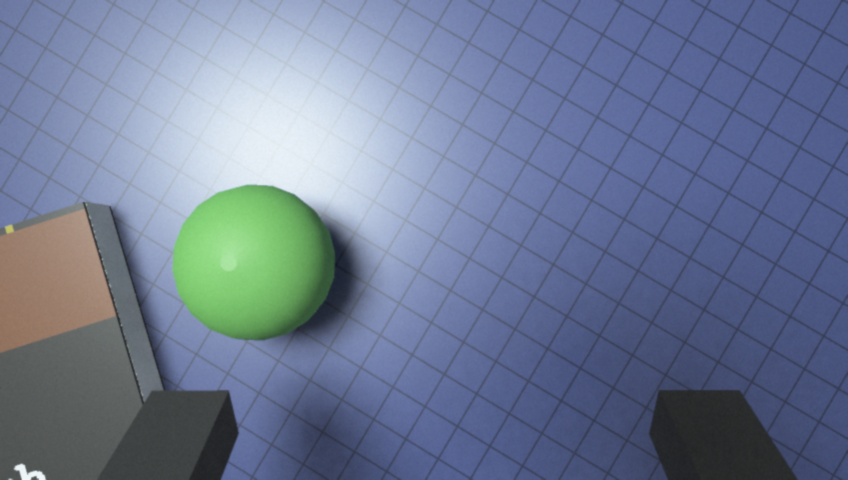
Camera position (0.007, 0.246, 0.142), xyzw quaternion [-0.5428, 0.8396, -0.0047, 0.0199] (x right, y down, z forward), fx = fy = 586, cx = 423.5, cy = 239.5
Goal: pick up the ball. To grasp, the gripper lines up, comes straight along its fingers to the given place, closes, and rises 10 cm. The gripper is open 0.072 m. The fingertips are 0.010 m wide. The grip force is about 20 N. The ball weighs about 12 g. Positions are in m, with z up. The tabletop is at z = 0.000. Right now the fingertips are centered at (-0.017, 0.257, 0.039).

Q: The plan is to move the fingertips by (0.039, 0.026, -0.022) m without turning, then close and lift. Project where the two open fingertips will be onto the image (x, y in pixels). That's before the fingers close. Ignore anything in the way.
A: (92, 263) and (425, 260)

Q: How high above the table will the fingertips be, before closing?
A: 0.017 m

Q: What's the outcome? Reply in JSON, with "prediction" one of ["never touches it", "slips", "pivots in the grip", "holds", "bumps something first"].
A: {"prediction": "holds"}

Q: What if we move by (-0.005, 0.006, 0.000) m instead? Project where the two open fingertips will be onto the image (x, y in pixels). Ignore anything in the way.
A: (218, 446) and (631, 446)

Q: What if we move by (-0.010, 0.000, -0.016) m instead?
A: (284, 429) and (642, 430)
